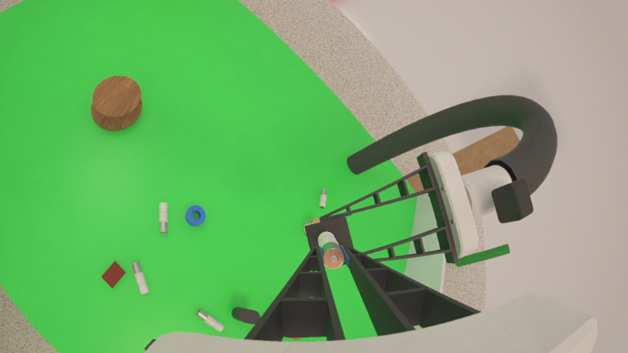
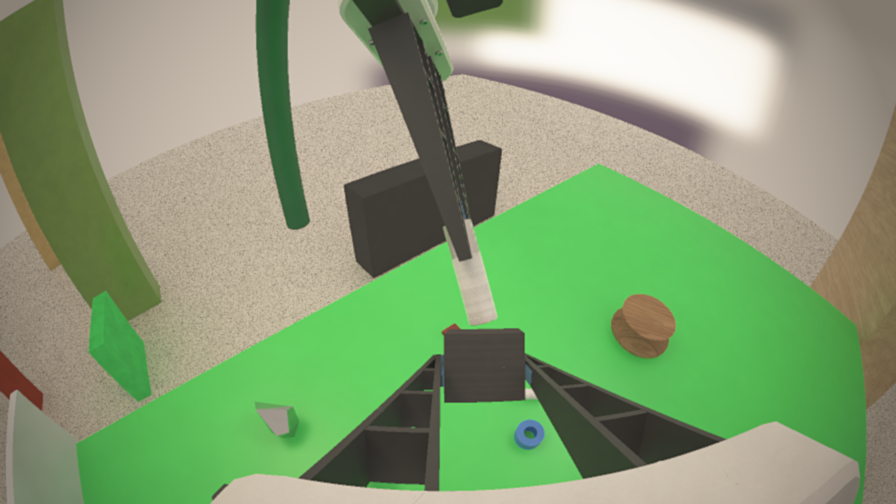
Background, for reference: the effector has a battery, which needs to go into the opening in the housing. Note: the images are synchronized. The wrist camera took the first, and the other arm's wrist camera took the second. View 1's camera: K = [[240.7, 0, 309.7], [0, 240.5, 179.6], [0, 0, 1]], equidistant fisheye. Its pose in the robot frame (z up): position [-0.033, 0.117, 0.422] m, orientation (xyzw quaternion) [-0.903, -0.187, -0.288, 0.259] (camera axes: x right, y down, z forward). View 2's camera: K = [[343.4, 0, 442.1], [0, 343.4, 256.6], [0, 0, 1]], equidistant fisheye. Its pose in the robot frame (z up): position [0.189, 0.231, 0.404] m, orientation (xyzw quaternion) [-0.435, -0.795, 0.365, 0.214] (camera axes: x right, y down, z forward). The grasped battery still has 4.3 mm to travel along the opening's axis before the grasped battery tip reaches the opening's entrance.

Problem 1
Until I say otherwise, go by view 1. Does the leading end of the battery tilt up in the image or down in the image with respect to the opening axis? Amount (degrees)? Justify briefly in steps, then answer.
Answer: Leading end at x=326, y=239
50 mm back along its center line: x=333, y=259
If it were straight, that would be at x=311, y=243
The difference has a component of 15.6 px down in the image
At about 1.53 px/mm, that's 15.6 / 1.53 = 10.2 mm
Its tail end leans asin(10.2 / 50) = 12° that way, so its leading end points up in the image
Answer: up, 12°
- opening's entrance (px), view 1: x=327, y=240
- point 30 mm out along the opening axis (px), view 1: x=319, y=242
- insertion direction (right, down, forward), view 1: [0.25, 0.19, 0.95]
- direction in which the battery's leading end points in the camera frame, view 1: [-0.03, -0.01, 1.00]
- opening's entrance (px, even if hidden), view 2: x=482, y=330
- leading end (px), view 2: x=483, y=321
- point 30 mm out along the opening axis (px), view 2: x=481, y=270
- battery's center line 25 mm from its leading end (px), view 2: x=470, y=272
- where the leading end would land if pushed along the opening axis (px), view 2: x=483, y=330
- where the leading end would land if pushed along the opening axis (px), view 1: x=327, y=239
